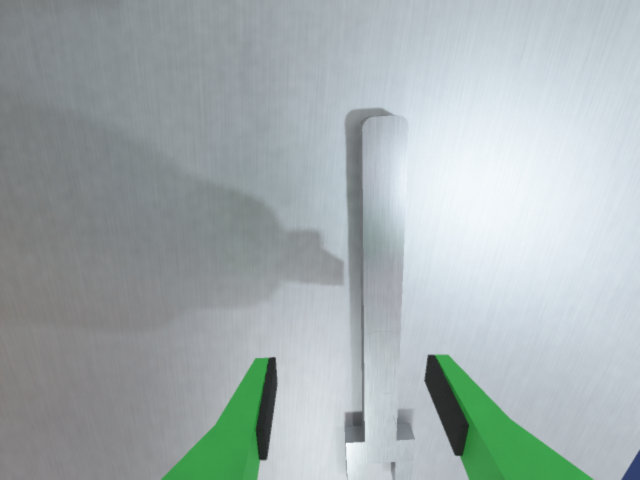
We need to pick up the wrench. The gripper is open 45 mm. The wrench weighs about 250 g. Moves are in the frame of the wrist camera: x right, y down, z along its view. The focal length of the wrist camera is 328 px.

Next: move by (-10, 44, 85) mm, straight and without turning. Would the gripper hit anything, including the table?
Yes.

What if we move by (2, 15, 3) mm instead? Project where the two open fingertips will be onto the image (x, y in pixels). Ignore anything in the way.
(285, 413) and (429, 410)

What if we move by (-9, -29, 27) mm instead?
(261, 265) and (378, 263)
